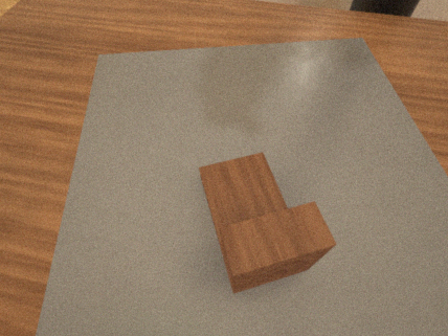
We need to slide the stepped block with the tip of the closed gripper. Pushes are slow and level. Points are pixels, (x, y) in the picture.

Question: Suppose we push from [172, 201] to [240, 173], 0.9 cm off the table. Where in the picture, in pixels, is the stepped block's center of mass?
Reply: [257, 227]

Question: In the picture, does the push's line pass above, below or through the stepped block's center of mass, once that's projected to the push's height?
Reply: Above it

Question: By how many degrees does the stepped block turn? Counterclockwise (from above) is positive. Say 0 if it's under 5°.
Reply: -38
